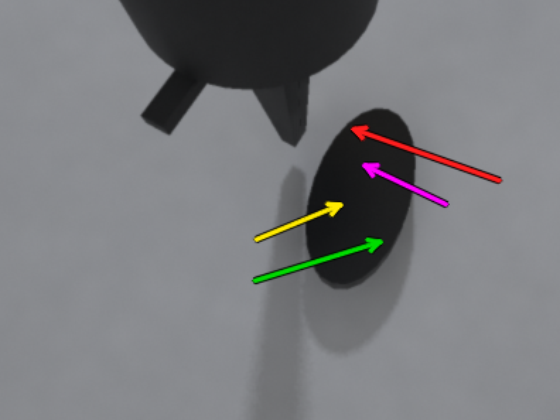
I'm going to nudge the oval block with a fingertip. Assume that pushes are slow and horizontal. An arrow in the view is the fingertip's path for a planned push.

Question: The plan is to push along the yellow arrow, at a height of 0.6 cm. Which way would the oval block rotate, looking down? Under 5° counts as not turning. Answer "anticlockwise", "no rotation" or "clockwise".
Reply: no rotation

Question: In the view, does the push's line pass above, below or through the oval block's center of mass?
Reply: Through it

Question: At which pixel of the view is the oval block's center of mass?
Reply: (361, 196)

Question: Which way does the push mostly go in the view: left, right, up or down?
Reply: right
